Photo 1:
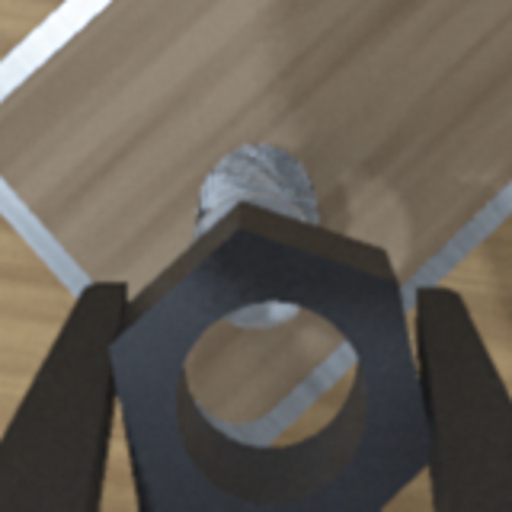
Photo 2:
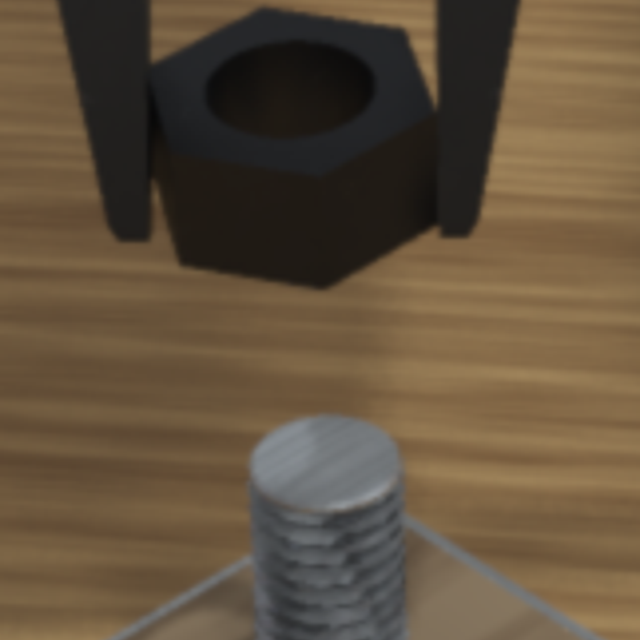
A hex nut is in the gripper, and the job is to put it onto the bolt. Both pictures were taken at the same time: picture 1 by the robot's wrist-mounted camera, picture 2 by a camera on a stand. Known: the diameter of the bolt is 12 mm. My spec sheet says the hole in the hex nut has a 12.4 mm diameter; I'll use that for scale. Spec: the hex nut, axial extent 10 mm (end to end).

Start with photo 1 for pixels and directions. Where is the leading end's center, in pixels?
(270, 355)
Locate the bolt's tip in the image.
(254, 261)
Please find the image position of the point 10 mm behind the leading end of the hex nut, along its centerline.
(271, 401)
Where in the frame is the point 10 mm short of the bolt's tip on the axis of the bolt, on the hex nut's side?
(252, 295)
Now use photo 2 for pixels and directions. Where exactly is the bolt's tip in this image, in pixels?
(325, 459)
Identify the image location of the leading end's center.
(296, 204)
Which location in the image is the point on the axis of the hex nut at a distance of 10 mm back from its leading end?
(290, 91)
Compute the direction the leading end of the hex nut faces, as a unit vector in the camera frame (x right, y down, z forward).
[0.01, 0.88, 0.48]
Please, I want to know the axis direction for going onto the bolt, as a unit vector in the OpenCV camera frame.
[0.00, 0.90, 0.44]
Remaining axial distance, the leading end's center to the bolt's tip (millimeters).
22.5 mm
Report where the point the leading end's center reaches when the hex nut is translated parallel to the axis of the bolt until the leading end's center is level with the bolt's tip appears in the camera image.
(305, 455)
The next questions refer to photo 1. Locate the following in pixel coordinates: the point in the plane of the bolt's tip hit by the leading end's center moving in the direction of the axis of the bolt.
(272, 267)
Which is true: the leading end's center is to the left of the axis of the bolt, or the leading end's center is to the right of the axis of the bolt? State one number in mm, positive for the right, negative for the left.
+1.6
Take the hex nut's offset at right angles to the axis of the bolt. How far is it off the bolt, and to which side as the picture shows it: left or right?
1.6 mm to the right
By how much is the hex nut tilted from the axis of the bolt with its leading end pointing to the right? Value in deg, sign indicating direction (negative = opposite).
-1
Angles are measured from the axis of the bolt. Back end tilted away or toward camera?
toward
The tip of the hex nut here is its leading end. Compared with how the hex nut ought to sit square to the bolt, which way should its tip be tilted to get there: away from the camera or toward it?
Toward it
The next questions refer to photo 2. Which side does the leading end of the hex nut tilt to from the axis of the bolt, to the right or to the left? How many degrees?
1° right
